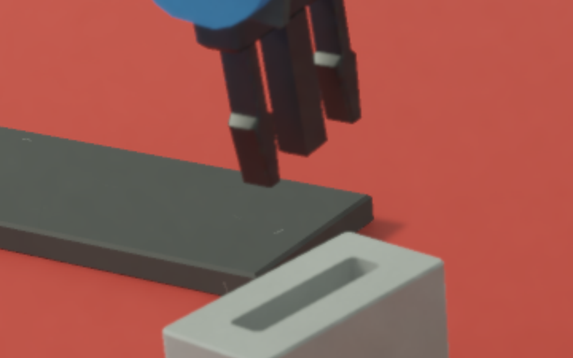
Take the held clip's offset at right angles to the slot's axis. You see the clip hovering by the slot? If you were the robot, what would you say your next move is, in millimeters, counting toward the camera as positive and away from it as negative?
+7.7 mm

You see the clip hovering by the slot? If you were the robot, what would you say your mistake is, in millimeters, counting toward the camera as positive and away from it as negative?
-7.7 mm

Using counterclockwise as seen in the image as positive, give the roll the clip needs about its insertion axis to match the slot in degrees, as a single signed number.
-6

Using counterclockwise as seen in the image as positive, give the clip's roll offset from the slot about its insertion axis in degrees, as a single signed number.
6

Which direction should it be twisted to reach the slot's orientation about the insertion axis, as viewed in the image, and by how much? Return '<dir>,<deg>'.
clockwise,6

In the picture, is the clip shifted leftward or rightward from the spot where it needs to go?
It's shifted rightward.

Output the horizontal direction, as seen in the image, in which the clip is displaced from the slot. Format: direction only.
right

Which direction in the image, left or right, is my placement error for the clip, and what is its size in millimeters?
Right, 1.2 mm

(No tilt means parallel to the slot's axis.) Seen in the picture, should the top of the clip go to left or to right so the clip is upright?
right

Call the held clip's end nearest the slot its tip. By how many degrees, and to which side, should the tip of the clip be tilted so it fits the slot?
4° to the left

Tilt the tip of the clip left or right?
Left

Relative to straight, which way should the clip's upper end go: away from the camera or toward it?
Its upper end should go away from the camera.

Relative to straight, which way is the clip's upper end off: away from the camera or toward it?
Its upper end is off toward the camera.

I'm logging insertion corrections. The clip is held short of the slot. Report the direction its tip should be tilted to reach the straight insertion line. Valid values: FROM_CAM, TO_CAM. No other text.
TO_CAM
